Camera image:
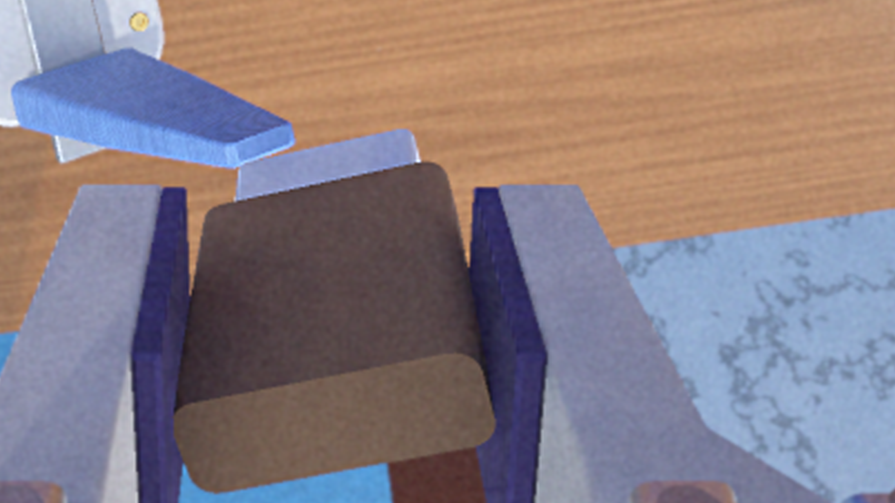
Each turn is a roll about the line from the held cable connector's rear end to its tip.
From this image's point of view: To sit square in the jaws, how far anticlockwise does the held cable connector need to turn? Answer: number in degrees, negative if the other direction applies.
-15
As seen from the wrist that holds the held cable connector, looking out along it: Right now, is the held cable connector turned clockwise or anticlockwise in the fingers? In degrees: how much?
15° anticlockwise
